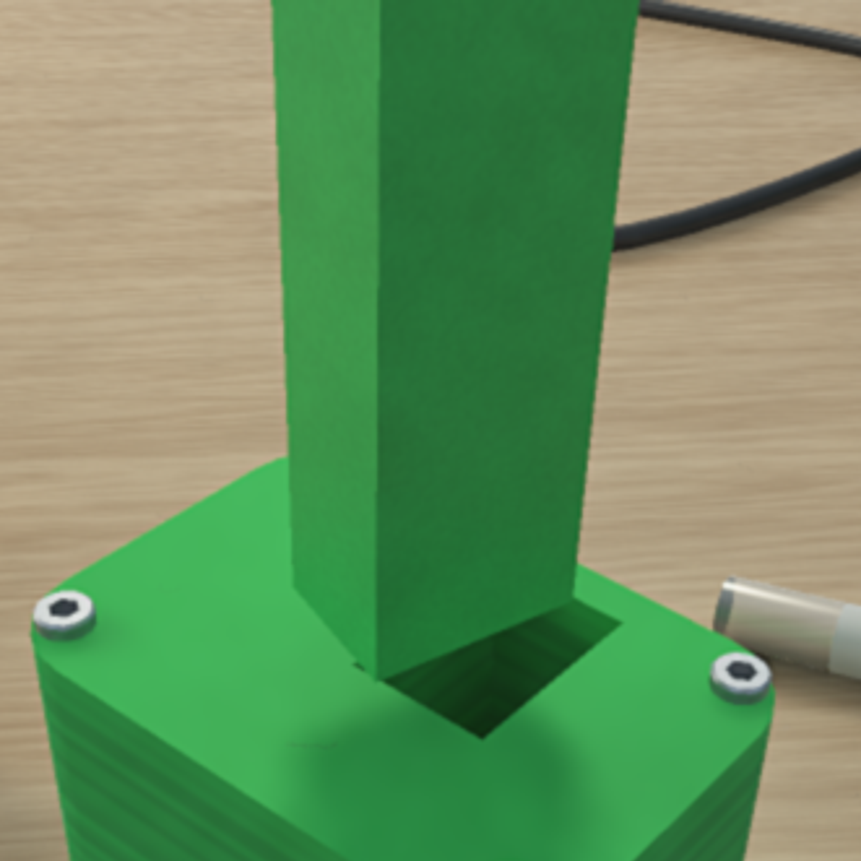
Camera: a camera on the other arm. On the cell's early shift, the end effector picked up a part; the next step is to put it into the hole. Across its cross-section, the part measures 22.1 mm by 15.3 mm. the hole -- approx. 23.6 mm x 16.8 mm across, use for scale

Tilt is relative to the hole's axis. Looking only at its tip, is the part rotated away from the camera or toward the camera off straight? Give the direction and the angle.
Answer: Away from the camera, 3°

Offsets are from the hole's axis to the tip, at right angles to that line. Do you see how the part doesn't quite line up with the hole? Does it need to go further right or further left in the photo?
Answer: It needs to go further right.

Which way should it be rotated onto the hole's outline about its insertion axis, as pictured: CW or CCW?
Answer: CCW

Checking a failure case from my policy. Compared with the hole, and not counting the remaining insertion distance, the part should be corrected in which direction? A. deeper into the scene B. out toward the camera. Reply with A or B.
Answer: A
